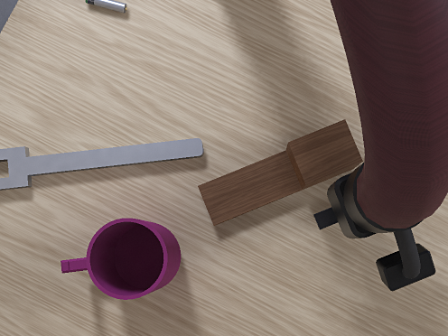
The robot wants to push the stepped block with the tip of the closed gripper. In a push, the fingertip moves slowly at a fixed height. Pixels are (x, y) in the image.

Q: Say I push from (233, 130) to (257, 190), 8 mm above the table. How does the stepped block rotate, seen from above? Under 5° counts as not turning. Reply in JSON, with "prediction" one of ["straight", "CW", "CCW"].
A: {"prediction": "CCW"}

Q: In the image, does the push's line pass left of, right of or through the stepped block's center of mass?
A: Left of it

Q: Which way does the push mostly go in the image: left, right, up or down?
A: down
